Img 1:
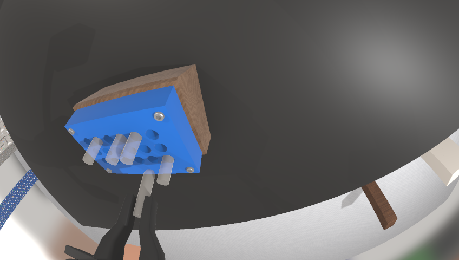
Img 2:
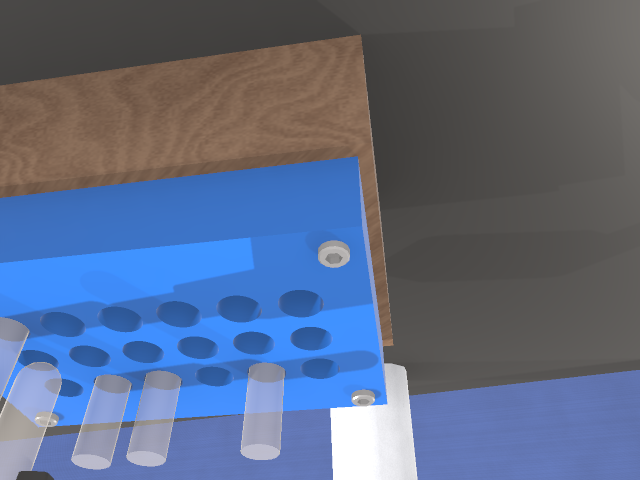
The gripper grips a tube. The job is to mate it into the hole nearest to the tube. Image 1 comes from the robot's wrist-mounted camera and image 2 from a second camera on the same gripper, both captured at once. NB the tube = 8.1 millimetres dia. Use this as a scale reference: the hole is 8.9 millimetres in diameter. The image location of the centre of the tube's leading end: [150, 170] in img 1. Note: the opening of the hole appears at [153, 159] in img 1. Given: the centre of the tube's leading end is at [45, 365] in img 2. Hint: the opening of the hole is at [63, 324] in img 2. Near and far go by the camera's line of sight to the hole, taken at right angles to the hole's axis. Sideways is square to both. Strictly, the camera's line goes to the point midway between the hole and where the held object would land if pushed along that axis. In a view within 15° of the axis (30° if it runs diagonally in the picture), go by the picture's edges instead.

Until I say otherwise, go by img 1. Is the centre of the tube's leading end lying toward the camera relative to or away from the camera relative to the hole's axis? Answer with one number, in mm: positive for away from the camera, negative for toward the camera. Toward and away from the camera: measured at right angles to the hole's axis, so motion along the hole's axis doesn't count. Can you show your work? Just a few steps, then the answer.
Img 1: tip at [150, 170], hole at [153, 159]
Img 2: tip at [45, 365], hole at [63, 324]
Let g be the gap along the axis, d the offset away from img 1's camera, and s the offset to the right in img 1
s ≈ 0.4 mm
In img 1 it looks 7.4 mm out along the axis: 0.87 g + 0.5 d = 7.4
In img 2 it looks 8.2 mm out along the axis: 0.86 g - 0.51 d = 8.2
Solving: g = 9.0 mm, d = -0.9 mm
Answer: -0.9

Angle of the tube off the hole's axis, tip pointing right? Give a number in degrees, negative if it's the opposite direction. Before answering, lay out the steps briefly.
Tip at [150, 170]
30 mm back along its center line: [140, 211]
If it were straight, that would be at [140, 211]
The difference has a component of 0.0 px left
At about 1.64 px/mm, that's 0.0 / 1.64 = 0.0 mm
Its tail end leans asin(0.0 / 30) = 0° that way
Answer: 0
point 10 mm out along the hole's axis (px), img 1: [149, 171]
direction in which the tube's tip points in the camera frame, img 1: [0.01, -0.73, 0.69]
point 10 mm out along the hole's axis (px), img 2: [46, 368]
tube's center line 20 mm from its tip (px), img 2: [5, 469]
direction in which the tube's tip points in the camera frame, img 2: [0.01, -0.73, 0.69]
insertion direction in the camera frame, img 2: [0.01, -0.73, 0.69]
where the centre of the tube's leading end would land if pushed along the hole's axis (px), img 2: [60, 326]
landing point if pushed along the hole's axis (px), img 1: [153, 159]
